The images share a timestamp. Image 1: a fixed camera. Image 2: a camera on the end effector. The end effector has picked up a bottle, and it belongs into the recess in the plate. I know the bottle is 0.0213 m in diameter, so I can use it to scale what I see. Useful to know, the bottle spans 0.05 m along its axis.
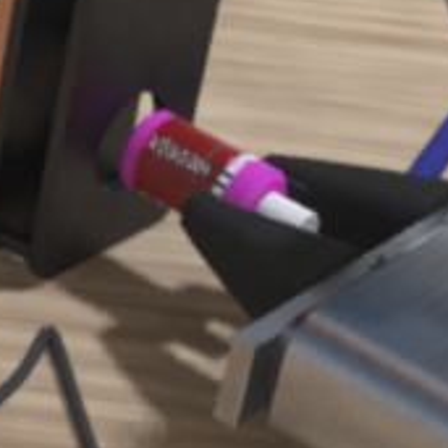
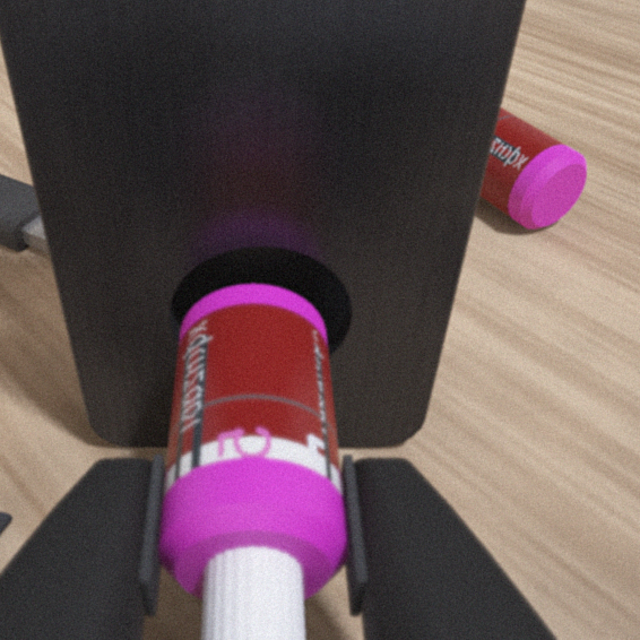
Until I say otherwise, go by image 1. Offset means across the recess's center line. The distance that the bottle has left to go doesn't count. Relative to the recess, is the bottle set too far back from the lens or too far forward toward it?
Too far forward toward the lens, 2 mm.
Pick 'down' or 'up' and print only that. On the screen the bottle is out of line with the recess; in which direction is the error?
up
